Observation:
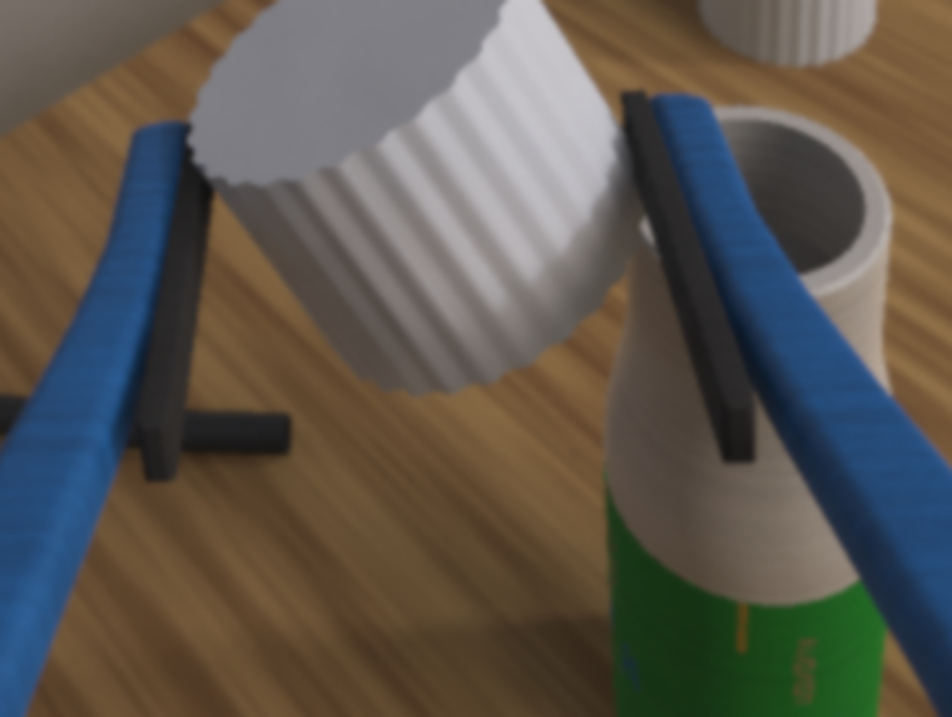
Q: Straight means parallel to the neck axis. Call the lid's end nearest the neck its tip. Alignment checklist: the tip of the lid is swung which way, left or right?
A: right
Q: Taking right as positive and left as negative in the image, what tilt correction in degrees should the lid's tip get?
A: -26°
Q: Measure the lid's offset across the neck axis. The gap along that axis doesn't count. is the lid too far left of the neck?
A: yes
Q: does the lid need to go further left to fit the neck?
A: no
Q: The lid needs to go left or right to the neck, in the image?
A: Right
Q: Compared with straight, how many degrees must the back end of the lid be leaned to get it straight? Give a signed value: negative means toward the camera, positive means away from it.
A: -6°
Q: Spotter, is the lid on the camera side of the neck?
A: Yes
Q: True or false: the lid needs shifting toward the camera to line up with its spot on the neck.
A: False
